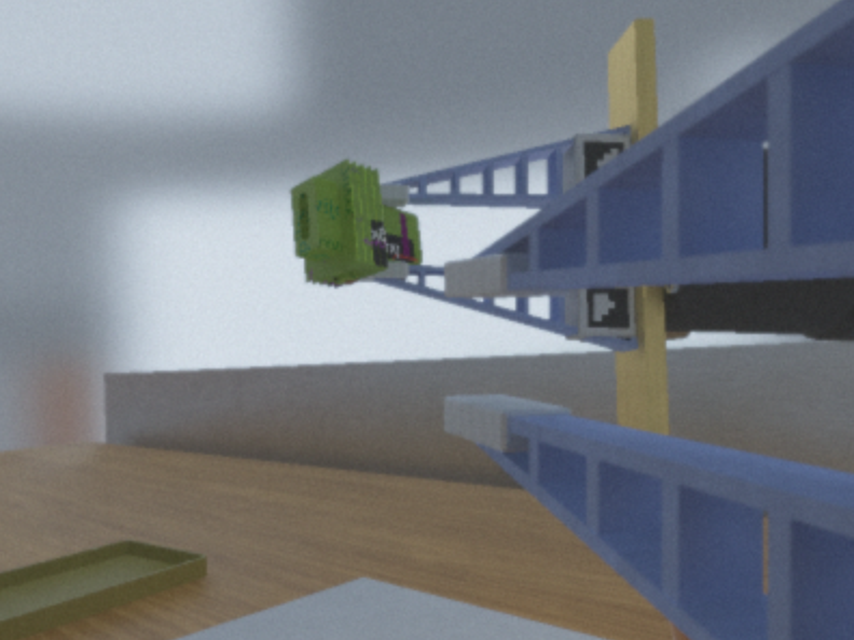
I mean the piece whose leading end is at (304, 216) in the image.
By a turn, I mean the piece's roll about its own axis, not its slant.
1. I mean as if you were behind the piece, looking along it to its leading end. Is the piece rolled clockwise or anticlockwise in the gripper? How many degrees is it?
clockwise, 9 deg
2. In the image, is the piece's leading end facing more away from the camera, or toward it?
toward
